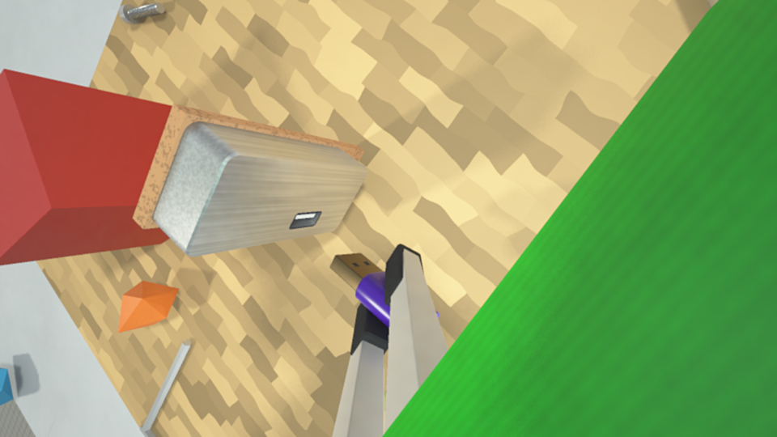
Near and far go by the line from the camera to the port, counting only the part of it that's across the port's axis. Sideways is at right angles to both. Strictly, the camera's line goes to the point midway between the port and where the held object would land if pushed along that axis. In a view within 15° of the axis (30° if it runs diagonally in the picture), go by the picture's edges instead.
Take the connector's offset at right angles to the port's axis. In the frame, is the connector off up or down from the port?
down
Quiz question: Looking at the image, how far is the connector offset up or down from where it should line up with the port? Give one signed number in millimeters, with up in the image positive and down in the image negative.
-2 mm
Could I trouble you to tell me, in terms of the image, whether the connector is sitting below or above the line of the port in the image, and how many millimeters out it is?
Below, 2 mm
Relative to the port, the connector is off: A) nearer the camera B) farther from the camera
A
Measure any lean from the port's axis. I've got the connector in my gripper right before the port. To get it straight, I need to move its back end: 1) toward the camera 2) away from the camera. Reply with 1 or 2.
2
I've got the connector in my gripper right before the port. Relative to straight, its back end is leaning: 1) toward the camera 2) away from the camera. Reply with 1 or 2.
1
